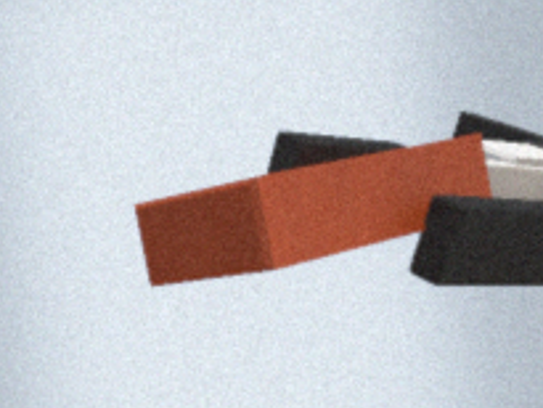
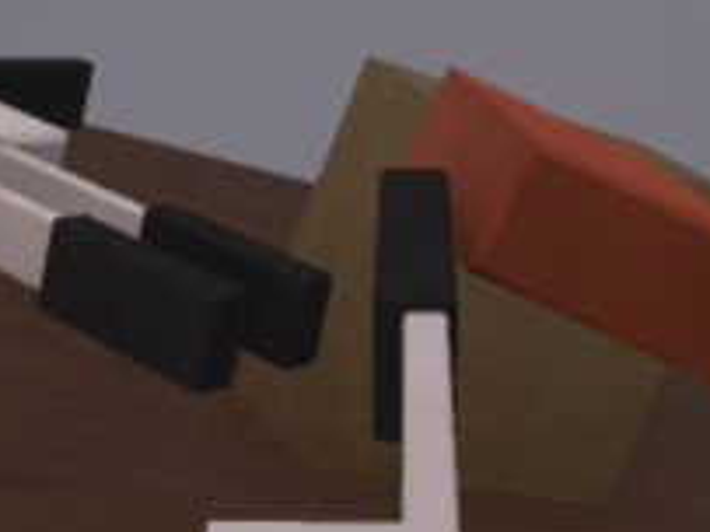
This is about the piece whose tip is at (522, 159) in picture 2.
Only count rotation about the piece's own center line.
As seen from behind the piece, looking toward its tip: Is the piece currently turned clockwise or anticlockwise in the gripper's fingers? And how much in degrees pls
26° clockwise
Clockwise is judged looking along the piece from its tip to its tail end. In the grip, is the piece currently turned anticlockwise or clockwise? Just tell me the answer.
anticlockwise
